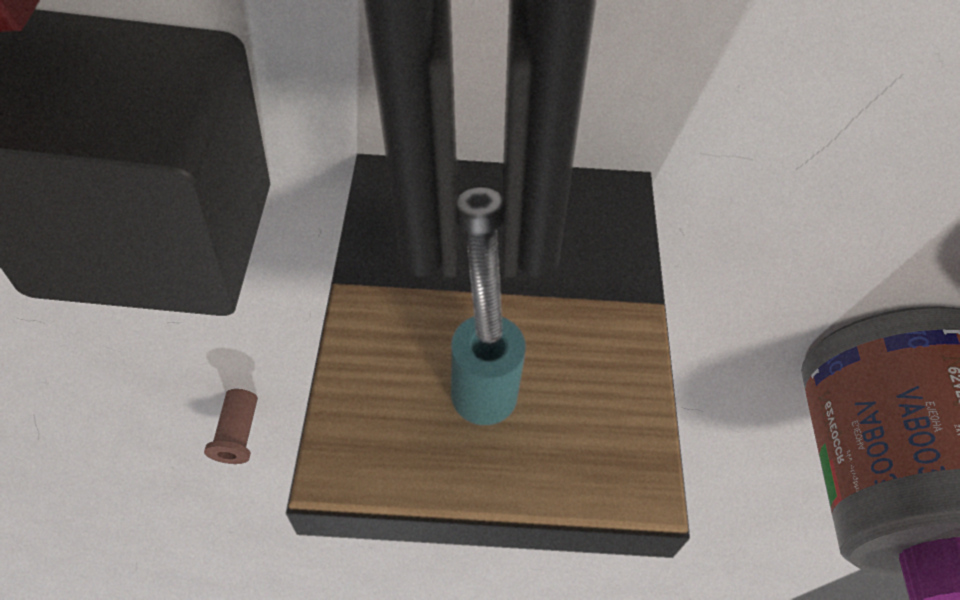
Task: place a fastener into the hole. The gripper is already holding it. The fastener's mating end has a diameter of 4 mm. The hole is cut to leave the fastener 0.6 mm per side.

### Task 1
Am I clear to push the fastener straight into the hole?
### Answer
No. Swing the fastener's back end 6° right and 10° towards the camera, pivoting on its tip. Then slide it straight in.
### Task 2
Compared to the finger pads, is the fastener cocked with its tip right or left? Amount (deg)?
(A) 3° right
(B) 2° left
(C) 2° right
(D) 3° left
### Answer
A
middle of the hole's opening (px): (488, 345)
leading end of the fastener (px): (489, 333)
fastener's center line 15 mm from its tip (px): (483, 257)
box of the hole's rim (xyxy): [471, 330, 505, 360]
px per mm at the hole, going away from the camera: 5.7
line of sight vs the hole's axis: 31°
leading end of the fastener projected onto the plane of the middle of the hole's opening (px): (488, 343)
